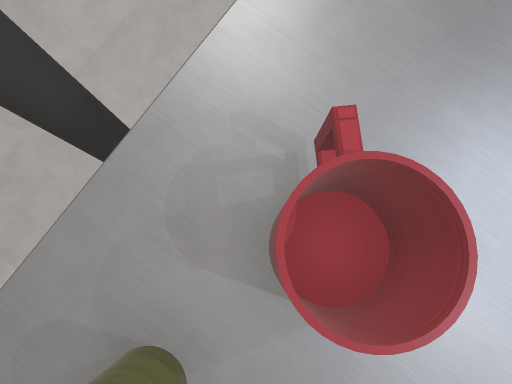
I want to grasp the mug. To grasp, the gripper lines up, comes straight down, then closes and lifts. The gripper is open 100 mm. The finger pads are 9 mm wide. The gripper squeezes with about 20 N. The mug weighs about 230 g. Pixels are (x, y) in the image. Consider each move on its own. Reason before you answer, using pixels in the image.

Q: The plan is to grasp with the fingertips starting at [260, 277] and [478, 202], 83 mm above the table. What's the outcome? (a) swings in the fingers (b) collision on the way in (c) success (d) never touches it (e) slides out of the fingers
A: Way in: clear.
The fingers overlap it by 4 mm from their tips.
Width at the pads: 82 mm
Once gripped, the pads press on it head-on.
Weight: about 230 g
Center of mass: [343, 237], 15 mm horizontally from the middle of where it's gripped
The pads can hold that.
Answer: c

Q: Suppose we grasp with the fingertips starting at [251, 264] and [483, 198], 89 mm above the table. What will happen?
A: Way in: clear.
Between the pads: nothing. They close 3 mm short of it.
Answer: The fingers miss it, and close on air.
